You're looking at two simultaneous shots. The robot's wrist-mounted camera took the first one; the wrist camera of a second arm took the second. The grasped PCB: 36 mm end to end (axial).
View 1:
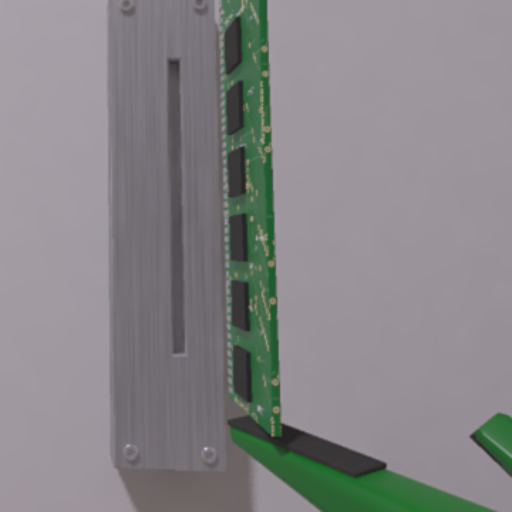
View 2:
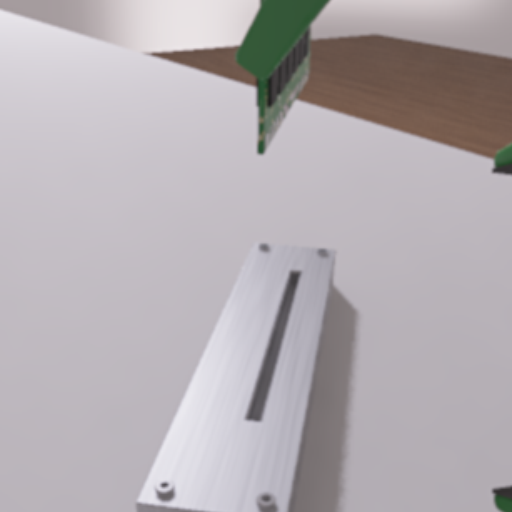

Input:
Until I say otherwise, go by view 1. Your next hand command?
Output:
It's lined up and straight, so slide it straight in.
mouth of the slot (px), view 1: [176, 203]
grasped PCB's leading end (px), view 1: [226, 186]
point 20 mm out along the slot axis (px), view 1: [186, 199]
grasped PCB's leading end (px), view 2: [288, 108]
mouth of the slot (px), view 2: [278, 332]
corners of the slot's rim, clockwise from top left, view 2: [291, 271], [300, 271], [260, 419], [246, 418]
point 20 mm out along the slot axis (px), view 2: [280, 278]
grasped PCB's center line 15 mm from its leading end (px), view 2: [290, 53]
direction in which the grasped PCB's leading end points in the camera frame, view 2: [-0.02, 0.87, 0.48]
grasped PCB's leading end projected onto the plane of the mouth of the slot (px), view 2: [279, 332]
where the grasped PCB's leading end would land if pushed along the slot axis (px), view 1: [178, 204]
